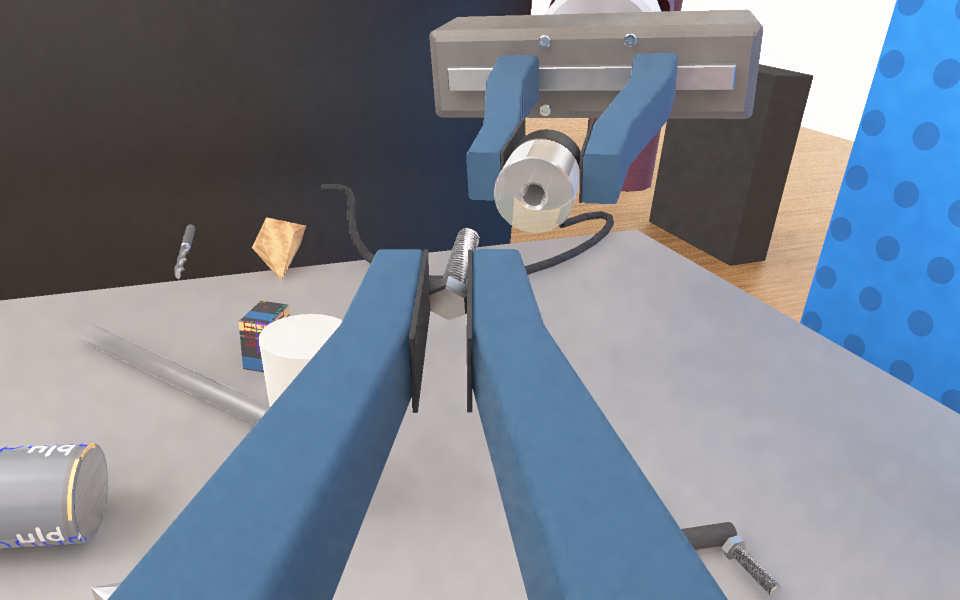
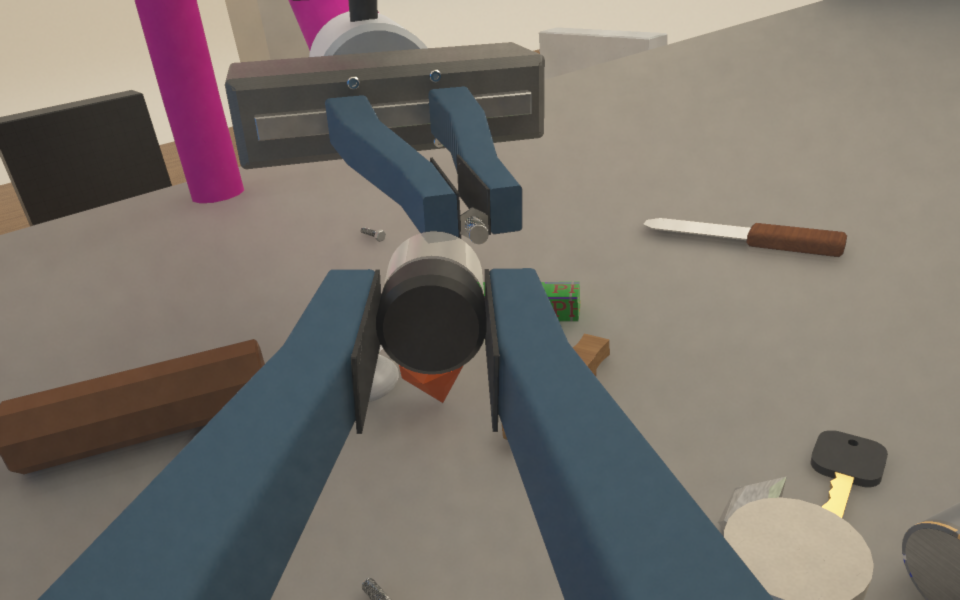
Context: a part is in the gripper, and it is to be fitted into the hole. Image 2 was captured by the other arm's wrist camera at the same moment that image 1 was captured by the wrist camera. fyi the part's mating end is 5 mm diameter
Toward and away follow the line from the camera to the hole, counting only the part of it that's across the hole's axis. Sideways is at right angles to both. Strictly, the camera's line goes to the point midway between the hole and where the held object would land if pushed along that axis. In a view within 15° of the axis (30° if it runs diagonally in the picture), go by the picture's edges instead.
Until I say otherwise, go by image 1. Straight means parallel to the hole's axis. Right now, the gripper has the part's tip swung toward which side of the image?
Left
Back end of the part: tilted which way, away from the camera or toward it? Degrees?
Away from the camera, 8.5°
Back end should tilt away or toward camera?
toward
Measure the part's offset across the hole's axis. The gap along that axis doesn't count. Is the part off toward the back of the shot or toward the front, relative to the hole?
Toward the back
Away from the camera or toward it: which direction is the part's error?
Away from the camera.
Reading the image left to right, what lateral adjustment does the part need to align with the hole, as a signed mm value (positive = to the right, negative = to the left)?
+9.0 mm
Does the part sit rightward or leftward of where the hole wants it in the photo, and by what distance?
Leftward, 9.0 mm
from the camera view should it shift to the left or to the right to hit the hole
to the right
